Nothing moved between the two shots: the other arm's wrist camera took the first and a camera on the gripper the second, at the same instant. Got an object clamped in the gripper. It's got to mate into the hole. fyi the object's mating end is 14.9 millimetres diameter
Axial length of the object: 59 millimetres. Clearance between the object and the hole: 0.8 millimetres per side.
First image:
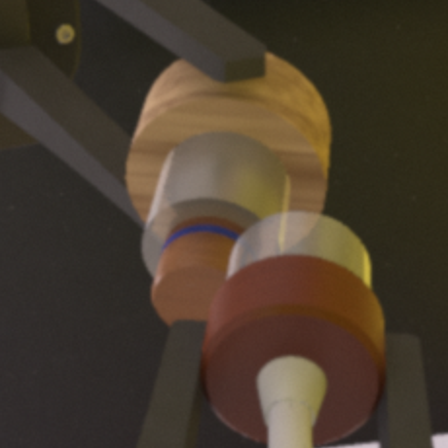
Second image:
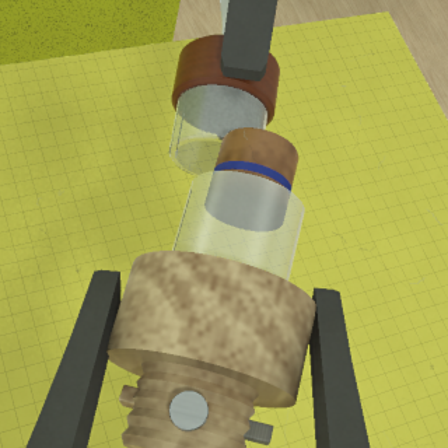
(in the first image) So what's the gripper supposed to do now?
Swing the object's back end 6 degrees away from the viewer, pivoting on its tip. Shift the object 13 mm to the right and 10 mm toward the viewer. Then push it straight in.
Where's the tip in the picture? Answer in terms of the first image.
[201, 302]
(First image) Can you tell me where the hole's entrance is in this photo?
[299, 270]
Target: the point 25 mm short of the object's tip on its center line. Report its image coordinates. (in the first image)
[222, 200]
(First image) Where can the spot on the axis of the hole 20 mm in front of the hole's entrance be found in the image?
[304, 196]
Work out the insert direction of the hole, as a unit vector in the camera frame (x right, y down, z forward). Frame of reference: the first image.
[-0.05, 0.58, -0.81]
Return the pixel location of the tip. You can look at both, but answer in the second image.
[261, 147]
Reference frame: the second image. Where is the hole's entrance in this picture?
[214, 160]
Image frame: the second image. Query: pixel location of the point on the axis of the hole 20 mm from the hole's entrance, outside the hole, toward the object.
[200, 249]
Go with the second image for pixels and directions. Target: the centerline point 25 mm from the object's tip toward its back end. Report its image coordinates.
[229, 269]
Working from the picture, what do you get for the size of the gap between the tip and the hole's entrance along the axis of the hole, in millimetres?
3
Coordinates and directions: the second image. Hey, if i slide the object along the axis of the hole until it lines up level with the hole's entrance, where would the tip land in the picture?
[263, 133]
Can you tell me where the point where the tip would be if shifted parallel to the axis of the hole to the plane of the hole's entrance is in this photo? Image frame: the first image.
[199, 316]
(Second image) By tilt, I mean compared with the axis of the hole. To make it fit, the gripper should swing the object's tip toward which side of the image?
Left
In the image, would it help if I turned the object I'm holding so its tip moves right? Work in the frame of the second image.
No
